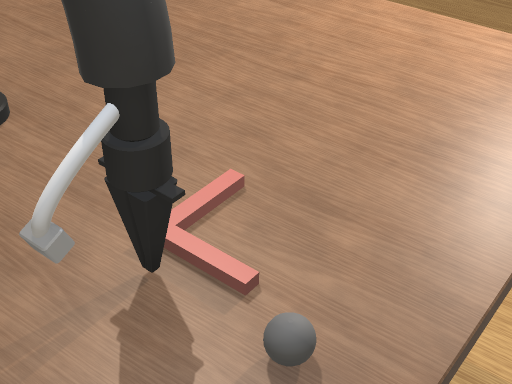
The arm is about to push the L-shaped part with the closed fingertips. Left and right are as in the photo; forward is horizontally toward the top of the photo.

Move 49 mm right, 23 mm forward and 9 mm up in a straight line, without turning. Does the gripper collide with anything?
Yes
